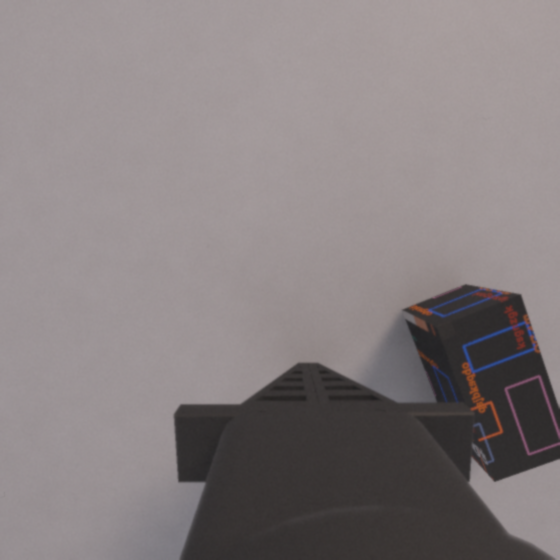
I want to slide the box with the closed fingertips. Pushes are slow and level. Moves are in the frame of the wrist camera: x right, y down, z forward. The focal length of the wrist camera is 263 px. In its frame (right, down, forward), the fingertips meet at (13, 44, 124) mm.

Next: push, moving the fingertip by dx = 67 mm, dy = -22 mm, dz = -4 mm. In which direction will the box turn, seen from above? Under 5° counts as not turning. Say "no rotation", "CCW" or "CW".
CW

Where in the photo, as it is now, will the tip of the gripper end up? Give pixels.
(456, 328)

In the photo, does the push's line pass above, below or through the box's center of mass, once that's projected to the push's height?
Above it
